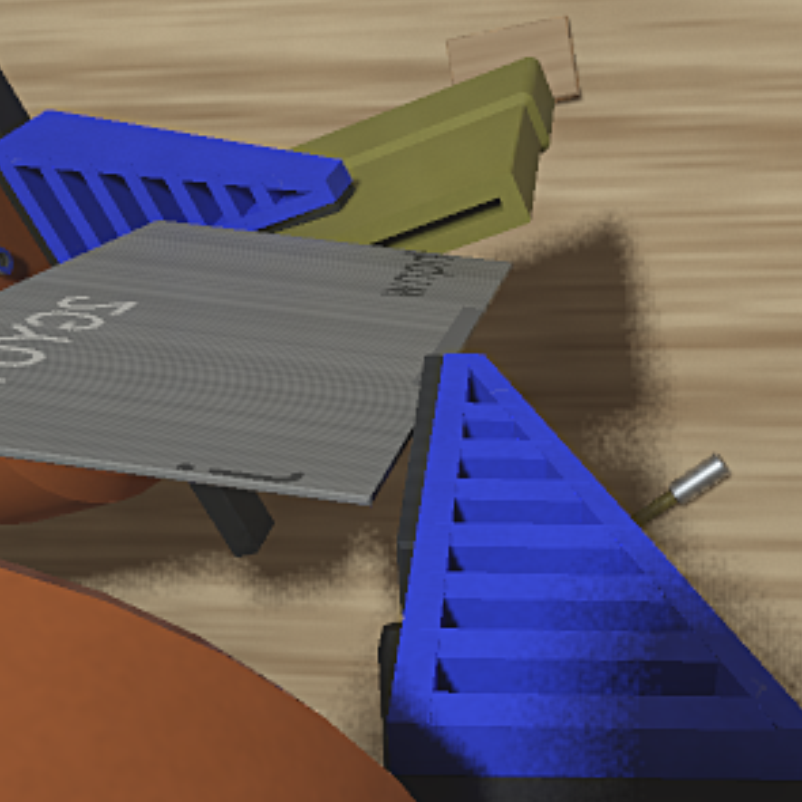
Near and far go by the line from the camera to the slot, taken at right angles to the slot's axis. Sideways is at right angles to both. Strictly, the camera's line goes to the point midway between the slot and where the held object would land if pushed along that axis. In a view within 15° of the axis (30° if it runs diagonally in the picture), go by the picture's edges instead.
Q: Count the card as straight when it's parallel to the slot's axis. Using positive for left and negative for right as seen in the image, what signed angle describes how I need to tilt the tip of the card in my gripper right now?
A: 8°

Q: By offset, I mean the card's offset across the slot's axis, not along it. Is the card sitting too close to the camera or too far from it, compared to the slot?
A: Too close

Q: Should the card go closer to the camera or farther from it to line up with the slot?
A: Farther

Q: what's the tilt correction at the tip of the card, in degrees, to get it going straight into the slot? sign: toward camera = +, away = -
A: +8°

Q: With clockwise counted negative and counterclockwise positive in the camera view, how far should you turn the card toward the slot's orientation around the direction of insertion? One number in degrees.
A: +26°

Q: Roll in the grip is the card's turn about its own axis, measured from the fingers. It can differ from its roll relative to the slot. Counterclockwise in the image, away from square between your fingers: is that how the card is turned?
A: No

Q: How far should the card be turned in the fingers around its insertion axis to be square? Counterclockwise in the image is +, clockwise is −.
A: 4°

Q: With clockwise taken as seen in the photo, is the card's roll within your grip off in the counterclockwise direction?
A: No
